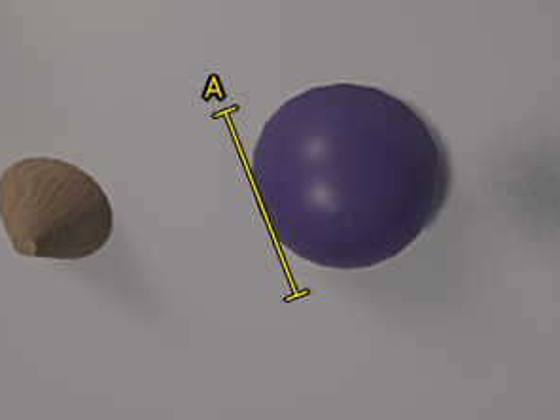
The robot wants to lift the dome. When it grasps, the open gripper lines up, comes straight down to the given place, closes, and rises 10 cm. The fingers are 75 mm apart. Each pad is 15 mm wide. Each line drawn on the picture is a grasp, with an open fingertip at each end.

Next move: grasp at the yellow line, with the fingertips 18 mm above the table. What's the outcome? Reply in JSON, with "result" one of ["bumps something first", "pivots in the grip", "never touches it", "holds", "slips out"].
{"result": "slips out"}
